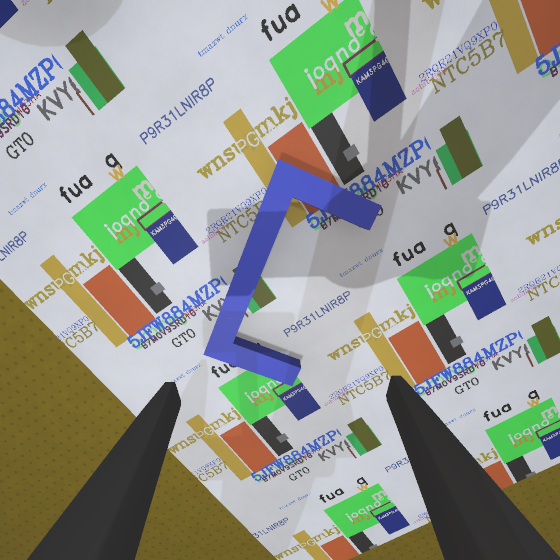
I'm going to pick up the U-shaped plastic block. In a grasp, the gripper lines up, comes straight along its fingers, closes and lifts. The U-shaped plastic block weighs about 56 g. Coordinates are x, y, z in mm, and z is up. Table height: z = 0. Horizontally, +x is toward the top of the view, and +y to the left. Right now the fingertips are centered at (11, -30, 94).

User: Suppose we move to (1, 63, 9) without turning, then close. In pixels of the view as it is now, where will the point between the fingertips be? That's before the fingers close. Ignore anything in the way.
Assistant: (162, 329)

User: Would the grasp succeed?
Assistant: No.
